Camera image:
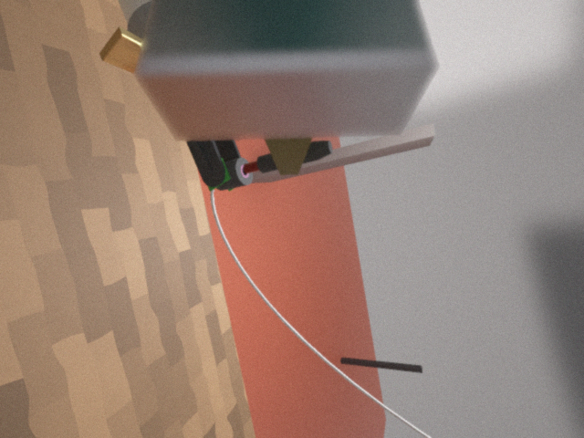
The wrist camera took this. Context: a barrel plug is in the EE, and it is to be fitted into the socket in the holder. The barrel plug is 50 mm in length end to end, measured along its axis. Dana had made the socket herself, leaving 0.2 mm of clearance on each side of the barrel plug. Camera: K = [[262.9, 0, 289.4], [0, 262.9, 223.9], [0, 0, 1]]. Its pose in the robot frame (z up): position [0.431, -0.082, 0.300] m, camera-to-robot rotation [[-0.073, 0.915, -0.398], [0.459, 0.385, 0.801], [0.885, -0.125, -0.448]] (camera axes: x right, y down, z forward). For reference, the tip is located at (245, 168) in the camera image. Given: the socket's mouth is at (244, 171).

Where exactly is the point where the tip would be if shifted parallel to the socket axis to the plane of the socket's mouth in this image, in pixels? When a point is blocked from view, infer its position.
(211, 177)
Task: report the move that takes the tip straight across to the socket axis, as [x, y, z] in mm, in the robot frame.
[-22.5, 27.7, 0.1]
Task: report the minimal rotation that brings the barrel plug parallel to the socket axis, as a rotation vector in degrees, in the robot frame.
[0, 0, 0]
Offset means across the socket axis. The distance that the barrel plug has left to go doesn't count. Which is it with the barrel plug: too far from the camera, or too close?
Too close to the camera, 35.7 mm.
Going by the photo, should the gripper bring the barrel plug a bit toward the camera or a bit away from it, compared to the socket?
A bit away from the camera, 35.7 mm.
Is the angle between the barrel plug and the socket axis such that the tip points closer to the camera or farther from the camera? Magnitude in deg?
0 degrees
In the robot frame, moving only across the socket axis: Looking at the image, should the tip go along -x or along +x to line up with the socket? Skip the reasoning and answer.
-x
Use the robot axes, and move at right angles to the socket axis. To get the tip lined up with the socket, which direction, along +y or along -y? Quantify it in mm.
+y, 27.7 mm
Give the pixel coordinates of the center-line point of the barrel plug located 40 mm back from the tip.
(311, 151)
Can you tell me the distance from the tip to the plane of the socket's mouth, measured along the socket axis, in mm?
24.6 mm
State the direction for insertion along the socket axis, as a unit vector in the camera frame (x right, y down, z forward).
[-0.89, 0.11, 0.45]
